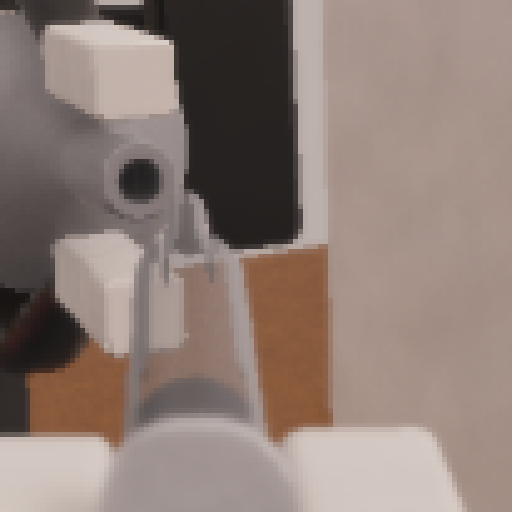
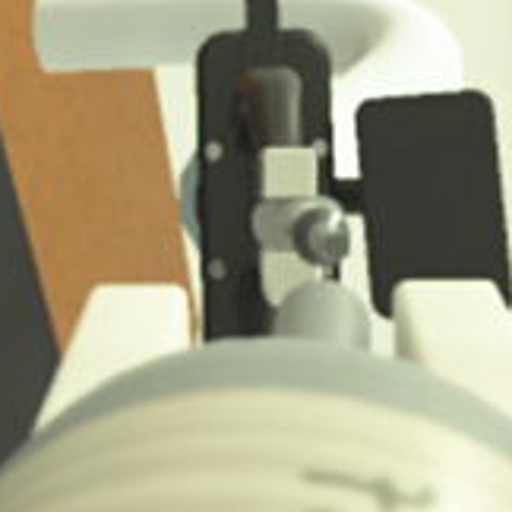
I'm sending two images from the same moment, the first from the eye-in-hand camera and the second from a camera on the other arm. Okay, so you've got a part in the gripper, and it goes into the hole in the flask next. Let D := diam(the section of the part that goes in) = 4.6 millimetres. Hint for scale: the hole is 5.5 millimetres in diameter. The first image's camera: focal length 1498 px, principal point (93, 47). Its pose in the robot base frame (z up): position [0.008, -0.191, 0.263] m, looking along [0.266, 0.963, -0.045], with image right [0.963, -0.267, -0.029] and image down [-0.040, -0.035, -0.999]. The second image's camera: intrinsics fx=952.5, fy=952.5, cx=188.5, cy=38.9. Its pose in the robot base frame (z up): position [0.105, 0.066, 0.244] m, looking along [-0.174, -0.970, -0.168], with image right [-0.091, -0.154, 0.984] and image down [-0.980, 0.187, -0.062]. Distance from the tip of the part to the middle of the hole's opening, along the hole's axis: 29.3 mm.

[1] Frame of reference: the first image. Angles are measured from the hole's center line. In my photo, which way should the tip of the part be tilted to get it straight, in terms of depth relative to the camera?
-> Toward the camera
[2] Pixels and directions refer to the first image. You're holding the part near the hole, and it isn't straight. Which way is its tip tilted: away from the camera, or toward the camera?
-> away
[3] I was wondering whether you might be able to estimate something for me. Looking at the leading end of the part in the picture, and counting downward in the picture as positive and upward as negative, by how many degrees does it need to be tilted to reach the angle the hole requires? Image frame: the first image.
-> +15°
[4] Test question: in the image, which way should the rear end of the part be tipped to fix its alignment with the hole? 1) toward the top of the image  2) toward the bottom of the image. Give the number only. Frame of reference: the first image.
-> 1
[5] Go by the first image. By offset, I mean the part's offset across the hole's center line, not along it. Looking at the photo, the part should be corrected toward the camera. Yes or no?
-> No
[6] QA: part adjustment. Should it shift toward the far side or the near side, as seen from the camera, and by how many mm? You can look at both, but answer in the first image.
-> Far side, 4.3 mm
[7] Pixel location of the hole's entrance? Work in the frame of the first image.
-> (140, 181)
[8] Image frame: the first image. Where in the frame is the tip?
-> (185, 209)
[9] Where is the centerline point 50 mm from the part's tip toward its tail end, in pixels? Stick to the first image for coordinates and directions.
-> (194, 432)
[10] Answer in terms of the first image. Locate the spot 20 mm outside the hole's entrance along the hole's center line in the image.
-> (197, 200)
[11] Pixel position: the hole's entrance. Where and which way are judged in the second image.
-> (323, 321)
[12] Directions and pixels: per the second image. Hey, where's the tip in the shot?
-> (337, 246)
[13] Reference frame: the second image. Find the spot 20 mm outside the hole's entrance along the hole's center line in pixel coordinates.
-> (329, 243)
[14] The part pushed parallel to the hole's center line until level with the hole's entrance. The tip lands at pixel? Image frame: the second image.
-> (330, 361)
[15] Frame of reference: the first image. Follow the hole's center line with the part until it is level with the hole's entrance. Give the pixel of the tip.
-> (103, 180)
